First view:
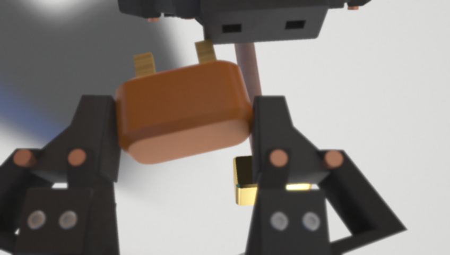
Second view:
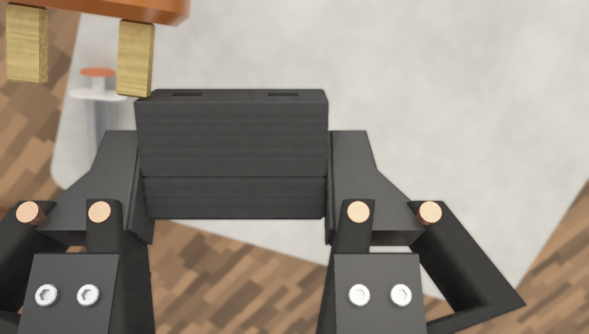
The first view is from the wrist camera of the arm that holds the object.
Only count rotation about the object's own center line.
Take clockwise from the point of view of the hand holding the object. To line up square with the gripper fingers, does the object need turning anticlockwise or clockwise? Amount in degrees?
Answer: Clockwise, 4°
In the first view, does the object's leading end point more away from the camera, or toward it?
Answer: Away
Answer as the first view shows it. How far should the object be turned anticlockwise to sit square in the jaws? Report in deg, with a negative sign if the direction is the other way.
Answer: -4
